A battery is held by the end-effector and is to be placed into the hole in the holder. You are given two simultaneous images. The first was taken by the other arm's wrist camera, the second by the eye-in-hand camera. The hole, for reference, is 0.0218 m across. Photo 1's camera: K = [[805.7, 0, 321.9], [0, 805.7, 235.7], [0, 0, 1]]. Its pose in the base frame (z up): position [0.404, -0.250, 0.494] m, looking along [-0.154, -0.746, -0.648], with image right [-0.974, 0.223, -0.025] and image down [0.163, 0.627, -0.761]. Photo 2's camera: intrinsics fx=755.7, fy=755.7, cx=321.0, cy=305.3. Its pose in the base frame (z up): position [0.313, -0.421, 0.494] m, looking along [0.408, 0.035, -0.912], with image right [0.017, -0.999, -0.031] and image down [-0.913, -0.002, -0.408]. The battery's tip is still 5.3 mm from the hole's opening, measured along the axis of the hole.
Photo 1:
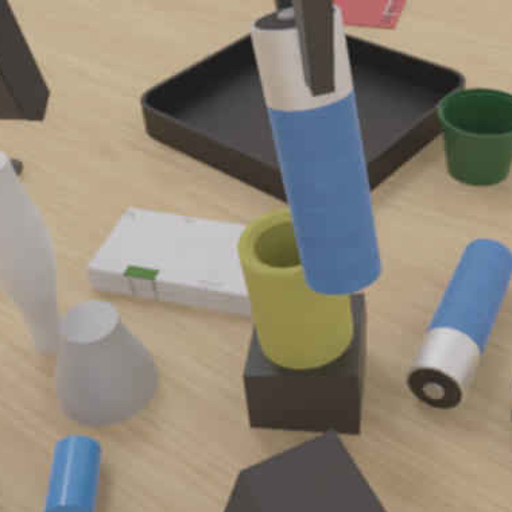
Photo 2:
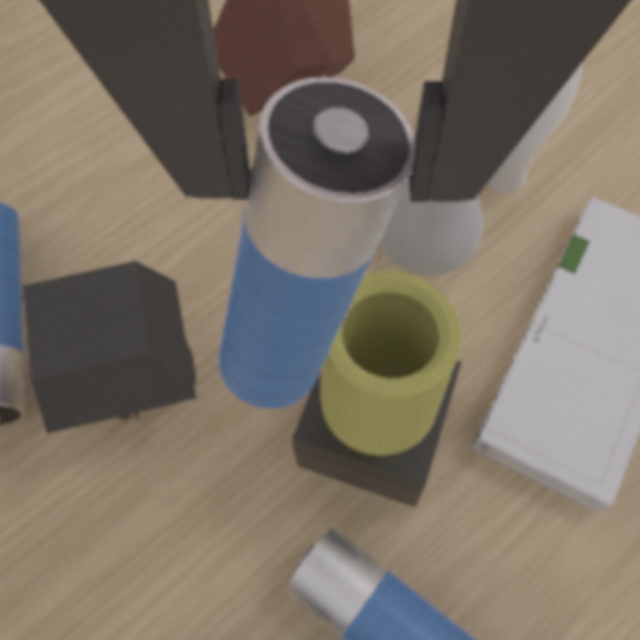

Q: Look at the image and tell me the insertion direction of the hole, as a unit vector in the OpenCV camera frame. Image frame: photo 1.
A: [0.11, 0.76, 0.64]
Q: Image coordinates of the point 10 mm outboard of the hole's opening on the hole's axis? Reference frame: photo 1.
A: (283, 212)
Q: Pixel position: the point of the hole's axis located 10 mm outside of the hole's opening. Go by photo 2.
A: (395, 308)
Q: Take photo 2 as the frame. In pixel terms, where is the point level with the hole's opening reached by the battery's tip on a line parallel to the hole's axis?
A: (270, 372)
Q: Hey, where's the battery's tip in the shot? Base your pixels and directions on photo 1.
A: (343, 274)
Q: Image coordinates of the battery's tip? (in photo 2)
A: (268, 362)
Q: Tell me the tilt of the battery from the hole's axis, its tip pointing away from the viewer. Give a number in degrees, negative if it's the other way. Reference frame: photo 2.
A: -1
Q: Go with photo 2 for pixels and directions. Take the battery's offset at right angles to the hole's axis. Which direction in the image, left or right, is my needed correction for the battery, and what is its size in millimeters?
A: Right, 26 mm
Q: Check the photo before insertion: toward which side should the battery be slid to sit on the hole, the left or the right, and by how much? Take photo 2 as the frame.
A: The right, 26 mm
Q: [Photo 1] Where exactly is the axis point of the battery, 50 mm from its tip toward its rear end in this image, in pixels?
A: (310, 99)
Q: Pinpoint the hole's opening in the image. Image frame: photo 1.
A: (288, 238)
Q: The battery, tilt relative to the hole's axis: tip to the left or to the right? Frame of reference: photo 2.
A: left
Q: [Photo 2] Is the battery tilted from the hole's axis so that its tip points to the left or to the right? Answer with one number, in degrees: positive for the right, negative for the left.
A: -11
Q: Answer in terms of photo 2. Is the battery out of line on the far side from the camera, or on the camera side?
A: On the camera side, 11 mm.
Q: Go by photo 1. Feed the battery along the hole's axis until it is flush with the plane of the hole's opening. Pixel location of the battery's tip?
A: (345, 288)
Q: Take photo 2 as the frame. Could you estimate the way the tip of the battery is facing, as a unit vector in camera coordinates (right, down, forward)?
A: [-0.19, 0.49, 0.85]
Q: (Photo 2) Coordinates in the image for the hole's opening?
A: (391, 329)
